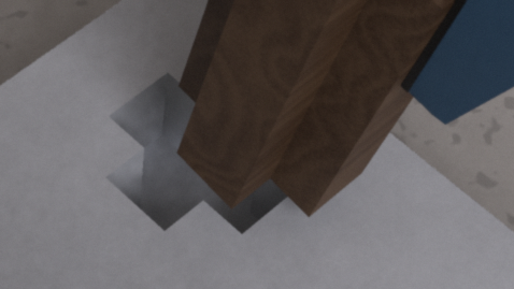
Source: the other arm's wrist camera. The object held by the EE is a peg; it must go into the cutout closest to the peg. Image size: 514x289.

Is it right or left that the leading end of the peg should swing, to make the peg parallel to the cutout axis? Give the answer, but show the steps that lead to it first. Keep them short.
Leading end at (268, 132)
30 mm back along its center line: (312, 45)
If it were straight, that would be at (290, 29)
The difference has a component of 23.6 px right
At about 5.79 px/mm, that's 23.6 / 5.79 = 4.1 mm
Its tail end leans asin(4.1 / 30) = 8° that way, so its leading end points left
So: right
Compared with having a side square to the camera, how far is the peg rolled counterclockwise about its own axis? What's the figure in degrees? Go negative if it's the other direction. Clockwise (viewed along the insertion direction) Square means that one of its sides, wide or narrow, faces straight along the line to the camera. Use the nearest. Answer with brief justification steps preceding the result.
Across its leading end, its midline runs from (208, 73) to (329, 193)
Square to the camera, that would run from (190, 94) to (346, 171)
So it's rolled about 22° clockwise
So: -22
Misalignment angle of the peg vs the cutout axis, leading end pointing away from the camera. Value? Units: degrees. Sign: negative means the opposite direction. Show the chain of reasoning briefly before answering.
Leading end at (268, 132)
30 mm back along its center line: (312, 45)
If it were straight, that would be at (290, 29)
The difference has a component of 10.5 px toward the camera
At about 4.44 px/mm, that's 10.5 / 4.44 = 2.4 mm
Its tail end leans asin(2.4 / 30) = 5° that way, so its leading end points away from the camera
So: +5
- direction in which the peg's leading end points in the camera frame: [-0.15, 0.37, 0.92]
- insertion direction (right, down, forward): [-0.03, 0.47, 0.88]
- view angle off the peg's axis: 34°
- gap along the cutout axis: 7.1 mm
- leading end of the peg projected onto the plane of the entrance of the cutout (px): (263, 153)
